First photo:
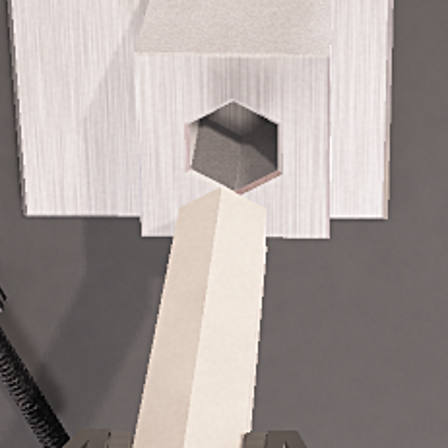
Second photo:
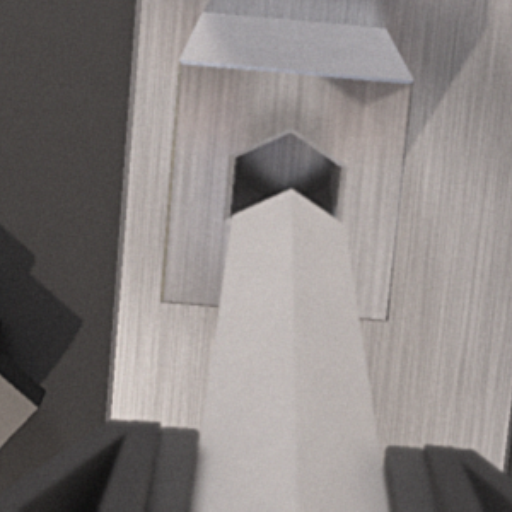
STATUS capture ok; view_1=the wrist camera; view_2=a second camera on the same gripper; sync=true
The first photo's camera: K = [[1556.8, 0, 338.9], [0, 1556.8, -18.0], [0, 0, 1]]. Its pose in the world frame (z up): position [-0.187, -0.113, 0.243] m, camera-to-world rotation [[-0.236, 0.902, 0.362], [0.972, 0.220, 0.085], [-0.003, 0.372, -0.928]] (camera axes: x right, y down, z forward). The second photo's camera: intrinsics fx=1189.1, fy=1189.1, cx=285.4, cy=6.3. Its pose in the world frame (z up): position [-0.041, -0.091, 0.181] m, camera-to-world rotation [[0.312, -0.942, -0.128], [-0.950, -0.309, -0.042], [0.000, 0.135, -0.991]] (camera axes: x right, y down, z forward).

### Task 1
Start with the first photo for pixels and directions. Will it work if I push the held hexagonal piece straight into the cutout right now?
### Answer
Yes. It's lined up and straight, so push it straight in.
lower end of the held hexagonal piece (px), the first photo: (222, 229)
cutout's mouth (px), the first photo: (233, 148)
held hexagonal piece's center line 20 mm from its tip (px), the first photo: (210, 316)
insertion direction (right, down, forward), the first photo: [0.00, -0.37, 0.93]
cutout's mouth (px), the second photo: (285, 193)
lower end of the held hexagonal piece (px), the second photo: (285, 251)
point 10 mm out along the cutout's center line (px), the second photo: (285, 220)
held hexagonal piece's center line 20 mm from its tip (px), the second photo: (285, 331)
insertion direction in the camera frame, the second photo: [0.00, -0.13, 0.99]
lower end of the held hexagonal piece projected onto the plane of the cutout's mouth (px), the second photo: (285, 189)
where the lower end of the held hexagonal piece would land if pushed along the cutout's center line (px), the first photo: (233, 151)
